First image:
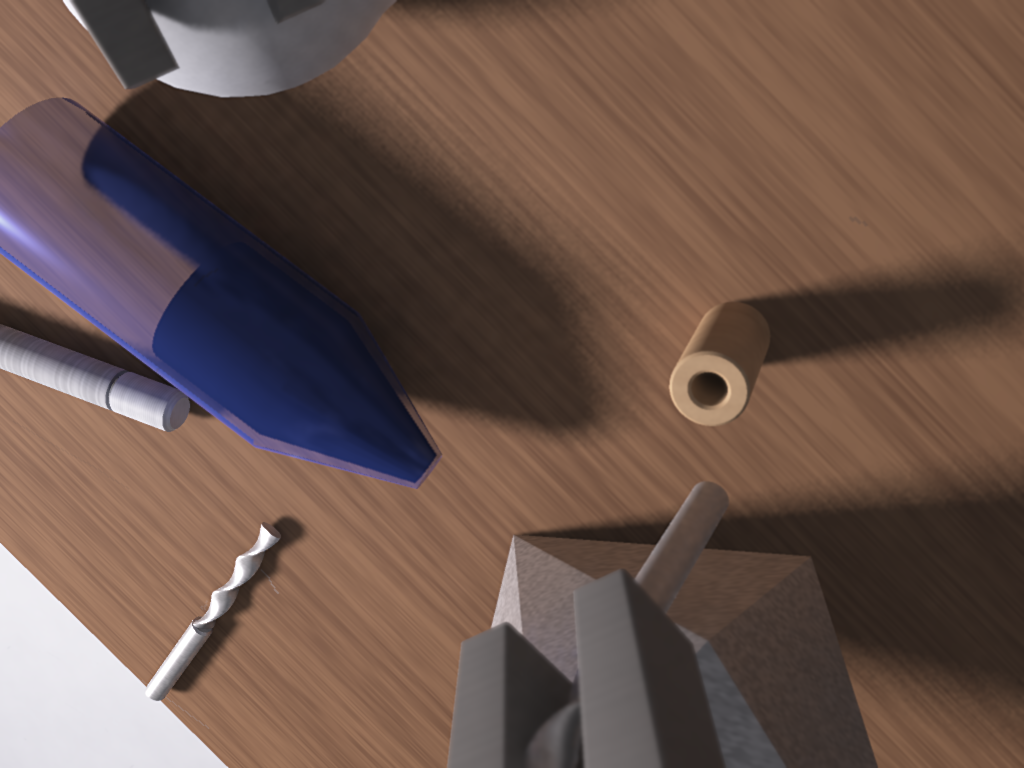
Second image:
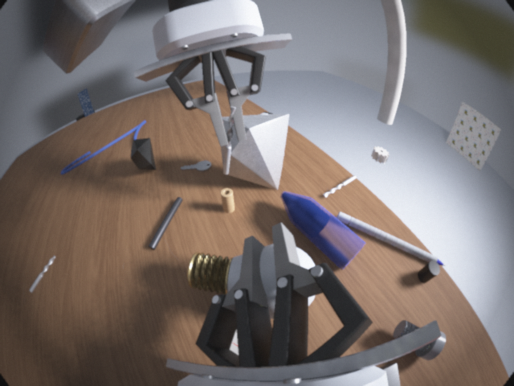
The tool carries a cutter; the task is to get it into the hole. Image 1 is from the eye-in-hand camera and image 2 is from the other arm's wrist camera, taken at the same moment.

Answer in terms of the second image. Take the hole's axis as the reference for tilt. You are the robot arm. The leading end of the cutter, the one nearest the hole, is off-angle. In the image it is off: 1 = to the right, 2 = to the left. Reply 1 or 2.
2
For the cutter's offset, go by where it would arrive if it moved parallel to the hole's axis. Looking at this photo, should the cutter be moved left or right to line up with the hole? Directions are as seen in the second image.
It should be moved left.
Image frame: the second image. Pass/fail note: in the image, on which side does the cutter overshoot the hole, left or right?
Right
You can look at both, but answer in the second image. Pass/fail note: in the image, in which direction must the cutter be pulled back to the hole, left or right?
Left
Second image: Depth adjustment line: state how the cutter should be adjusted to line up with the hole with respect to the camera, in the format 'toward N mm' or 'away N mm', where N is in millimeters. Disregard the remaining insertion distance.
toward 9 mm
